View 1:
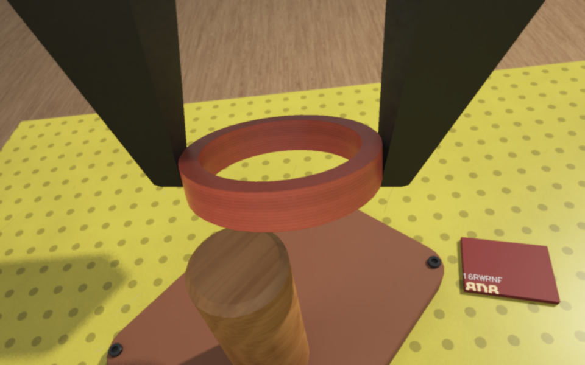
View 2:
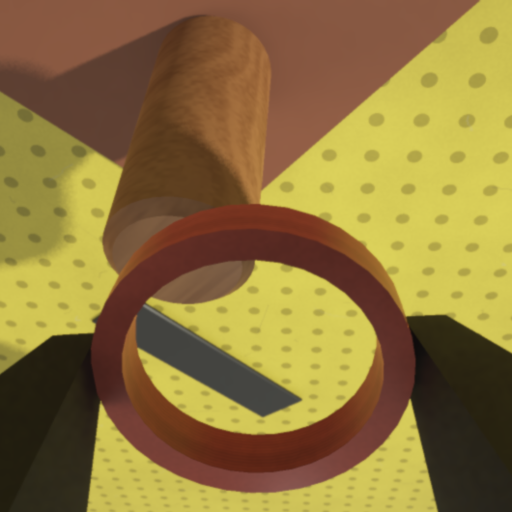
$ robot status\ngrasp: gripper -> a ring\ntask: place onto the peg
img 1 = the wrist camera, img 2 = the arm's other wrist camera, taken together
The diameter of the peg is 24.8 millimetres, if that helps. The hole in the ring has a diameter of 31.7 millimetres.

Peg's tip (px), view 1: (235, 262)
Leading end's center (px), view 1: (283, 179)
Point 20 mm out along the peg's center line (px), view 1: (212, 207)
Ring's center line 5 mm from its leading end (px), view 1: (281, 157)
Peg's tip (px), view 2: (177, 263)
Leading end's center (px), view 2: (255, 342)
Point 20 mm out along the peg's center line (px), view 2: (157, 368)
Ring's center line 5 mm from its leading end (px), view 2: (253, 364)
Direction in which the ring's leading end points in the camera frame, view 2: [0.03, -0.49, 0.87]
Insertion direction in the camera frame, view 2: [0.05, -0.76, 0.65]
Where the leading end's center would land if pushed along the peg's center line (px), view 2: (263, 237)
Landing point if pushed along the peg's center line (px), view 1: (294, 235)
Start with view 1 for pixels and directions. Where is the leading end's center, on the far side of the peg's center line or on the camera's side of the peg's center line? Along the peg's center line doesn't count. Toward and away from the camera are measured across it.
Far side
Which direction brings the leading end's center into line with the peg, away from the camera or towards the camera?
Towards
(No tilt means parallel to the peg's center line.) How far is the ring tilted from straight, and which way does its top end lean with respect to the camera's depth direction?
20 degrees, top end away from the camera
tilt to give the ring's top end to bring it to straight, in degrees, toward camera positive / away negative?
+20°
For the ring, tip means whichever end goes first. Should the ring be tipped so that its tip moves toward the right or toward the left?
Its tip should move toward the right.
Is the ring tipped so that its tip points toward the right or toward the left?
Its tip points toward the left.
